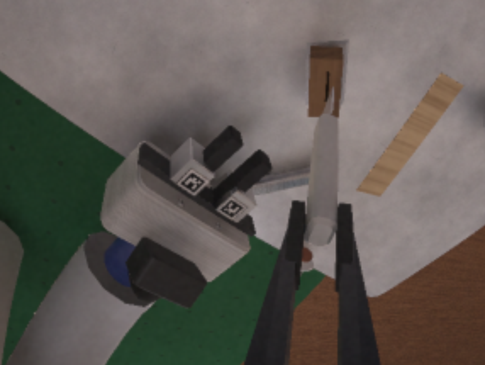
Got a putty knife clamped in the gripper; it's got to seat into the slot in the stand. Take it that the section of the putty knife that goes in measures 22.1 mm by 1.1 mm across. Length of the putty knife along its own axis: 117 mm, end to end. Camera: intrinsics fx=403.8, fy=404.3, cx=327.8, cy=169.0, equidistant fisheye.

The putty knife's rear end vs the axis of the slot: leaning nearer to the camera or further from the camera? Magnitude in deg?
Nearer, 5 deg

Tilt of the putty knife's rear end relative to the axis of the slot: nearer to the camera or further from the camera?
Nearer

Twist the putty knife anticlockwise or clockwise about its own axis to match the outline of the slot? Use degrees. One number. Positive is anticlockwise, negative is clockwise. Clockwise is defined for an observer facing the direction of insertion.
15

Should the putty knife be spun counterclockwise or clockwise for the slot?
Counterclockwise

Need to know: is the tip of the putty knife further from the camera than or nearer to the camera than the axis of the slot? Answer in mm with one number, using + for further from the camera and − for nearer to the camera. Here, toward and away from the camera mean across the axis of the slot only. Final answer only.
-3.5

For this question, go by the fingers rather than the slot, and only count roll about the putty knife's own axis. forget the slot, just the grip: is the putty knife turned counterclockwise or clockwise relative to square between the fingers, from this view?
clockwise

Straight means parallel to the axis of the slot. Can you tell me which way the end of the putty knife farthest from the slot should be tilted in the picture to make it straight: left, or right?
Right

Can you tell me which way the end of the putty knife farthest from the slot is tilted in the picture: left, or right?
Left
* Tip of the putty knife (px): (327, 101)
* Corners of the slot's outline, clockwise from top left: (326, 72), (329, 72), (327, 101), (325, 101)
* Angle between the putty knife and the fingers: 0 deg
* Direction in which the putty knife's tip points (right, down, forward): [0.02, -0.58, 0.82]
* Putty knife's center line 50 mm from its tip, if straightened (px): (328, 150)
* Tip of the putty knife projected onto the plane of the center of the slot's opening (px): (327, 82)
